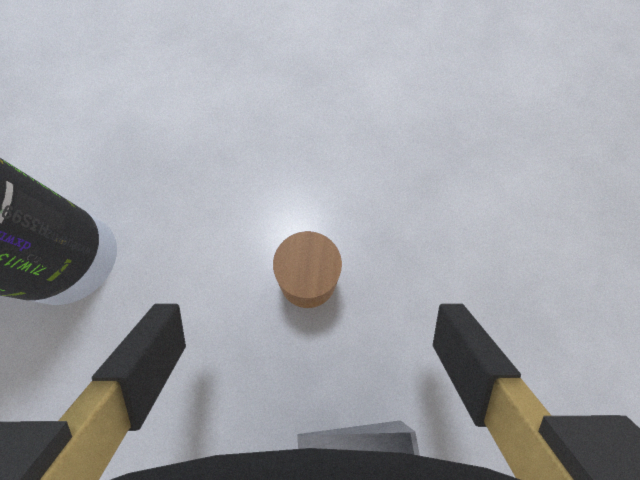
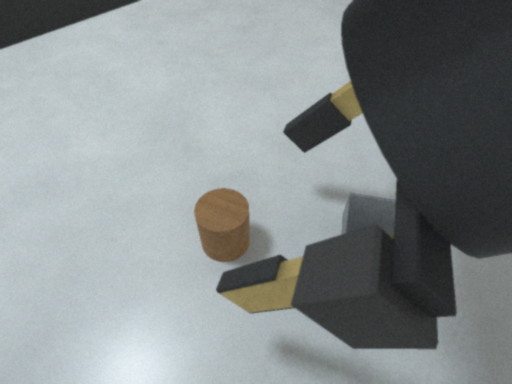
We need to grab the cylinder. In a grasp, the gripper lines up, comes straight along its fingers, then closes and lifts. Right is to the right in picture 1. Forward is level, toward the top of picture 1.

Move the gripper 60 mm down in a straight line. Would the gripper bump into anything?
Yes.
